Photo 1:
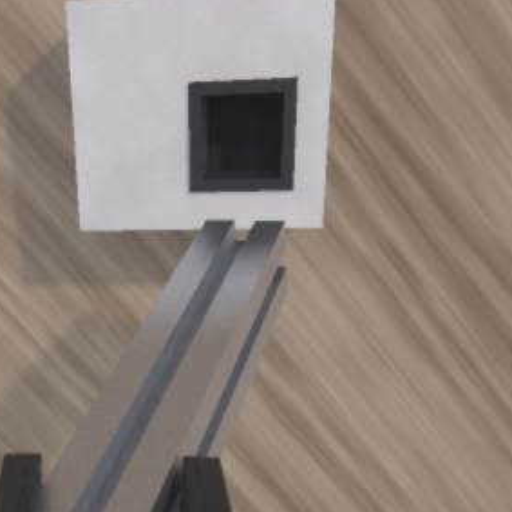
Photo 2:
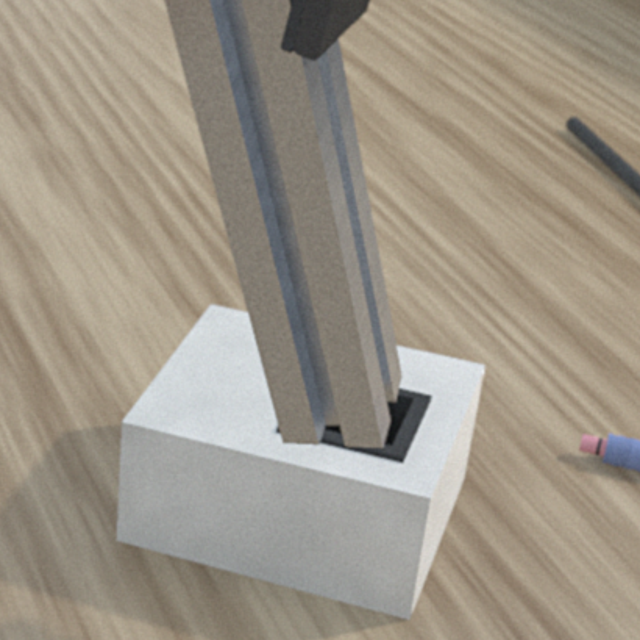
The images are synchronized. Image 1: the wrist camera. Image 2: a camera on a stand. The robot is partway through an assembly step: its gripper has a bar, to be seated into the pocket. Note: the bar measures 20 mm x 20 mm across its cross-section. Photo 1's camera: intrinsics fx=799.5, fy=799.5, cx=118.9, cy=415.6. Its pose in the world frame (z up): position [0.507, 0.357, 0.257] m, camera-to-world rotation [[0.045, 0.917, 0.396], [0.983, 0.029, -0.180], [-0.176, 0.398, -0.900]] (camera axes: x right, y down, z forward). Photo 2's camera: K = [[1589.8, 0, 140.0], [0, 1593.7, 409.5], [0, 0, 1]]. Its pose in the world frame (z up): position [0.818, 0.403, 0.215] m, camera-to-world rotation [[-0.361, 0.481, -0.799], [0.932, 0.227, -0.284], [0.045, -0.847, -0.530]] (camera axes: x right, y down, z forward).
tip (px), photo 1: (247, 256)
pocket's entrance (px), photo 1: (241, 137)
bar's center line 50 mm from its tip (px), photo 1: (190, 369)
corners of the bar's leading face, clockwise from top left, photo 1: (206, 219), (285, 220), (287, 292), (213, 288)
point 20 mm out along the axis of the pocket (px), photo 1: (238, 144)
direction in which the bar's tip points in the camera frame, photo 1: [0.35, -0.62, 0.70]
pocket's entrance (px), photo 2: (356, 410)
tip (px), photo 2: (343, 409)
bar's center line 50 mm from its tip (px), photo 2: (297, 208)
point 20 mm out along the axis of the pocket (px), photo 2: (367, 329)
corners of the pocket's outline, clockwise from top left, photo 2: (322, 376), (414, 398), (392, 446), (295, 422)
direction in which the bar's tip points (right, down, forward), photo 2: [0.25, 0.71, 0.66]
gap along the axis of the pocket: 16.6 mm
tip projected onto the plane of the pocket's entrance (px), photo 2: (333, 478)
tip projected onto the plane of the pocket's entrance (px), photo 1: (249, 243)
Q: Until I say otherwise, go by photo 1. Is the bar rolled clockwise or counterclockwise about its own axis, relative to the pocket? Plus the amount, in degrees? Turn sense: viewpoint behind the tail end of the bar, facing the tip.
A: counterclockwise, 2 deg
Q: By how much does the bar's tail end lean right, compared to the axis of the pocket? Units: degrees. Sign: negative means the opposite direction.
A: -11
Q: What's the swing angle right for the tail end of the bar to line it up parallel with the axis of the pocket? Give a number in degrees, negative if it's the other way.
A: 11
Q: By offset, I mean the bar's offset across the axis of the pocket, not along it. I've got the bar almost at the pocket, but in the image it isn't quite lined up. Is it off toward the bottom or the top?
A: bottom
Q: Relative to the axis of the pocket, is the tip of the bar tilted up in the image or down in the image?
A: up
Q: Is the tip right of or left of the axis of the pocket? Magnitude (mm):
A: right, 3.8 mm
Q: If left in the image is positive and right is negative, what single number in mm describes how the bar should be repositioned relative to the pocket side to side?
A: +3.8 mm
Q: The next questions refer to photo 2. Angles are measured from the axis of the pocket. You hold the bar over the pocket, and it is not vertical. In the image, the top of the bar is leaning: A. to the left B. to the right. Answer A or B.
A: A
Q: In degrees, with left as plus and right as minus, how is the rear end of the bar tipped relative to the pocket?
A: +15°
